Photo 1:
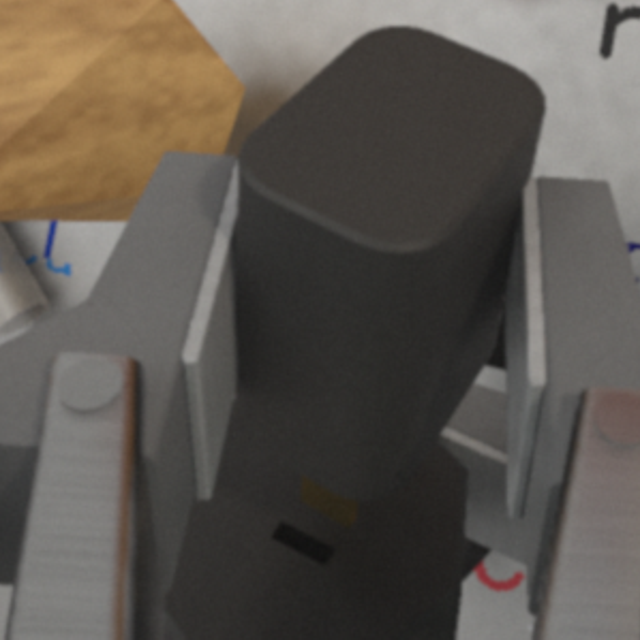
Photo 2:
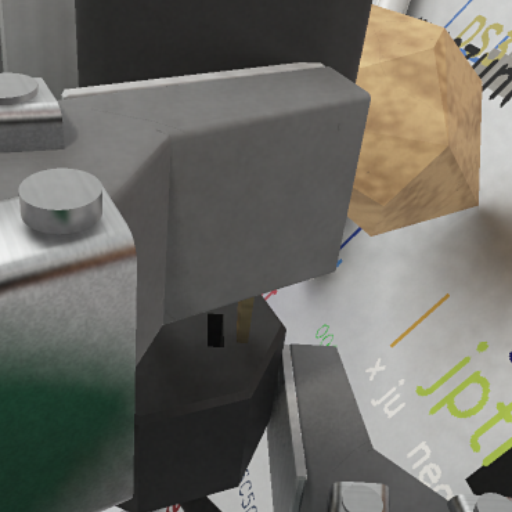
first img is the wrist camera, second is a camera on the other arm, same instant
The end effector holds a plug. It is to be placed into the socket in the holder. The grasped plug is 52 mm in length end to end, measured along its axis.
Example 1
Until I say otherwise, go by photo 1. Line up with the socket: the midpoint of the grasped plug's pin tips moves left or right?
left
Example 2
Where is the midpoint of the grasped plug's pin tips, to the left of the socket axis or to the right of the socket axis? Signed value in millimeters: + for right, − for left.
2.8
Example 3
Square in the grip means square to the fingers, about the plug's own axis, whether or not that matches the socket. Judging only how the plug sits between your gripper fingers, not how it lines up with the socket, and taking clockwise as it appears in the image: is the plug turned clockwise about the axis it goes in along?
Yes
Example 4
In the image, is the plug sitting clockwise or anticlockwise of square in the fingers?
clockwise
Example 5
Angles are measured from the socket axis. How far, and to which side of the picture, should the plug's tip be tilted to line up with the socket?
3° to the right
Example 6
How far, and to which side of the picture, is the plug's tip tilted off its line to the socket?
3° to the left
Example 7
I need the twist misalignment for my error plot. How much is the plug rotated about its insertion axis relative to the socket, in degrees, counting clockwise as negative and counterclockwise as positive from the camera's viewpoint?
-2°
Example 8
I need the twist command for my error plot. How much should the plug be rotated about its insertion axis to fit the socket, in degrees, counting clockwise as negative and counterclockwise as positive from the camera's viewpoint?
2°
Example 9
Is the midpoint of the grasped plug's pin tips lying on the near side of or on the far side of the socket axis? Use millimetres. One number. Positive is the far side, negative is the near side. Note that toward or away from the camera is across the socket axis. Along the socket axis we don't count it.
2.5
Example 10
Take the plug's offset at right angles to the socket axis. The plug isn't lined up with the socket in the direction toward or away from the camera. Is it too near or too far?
Too far
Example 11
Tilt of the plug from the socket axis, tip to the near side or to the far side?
far side
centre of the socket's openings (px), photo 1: (333, 496)
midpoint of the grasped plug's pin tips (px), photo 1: (358, 467)
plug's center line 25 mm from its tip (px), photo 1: (376, 324)
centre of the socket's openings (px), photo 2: (170, 327)
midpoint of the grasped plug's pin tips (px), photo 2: (196, 324)
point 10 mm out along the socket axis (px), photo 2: (173, 270)
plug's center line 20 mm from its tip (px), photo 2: (205, 205)
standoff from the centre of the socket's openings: 1.8 mm
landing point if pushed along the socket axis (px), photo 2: (195, 334)
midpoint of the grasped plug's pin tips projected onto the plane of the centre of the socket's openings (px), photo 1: (358, 477)
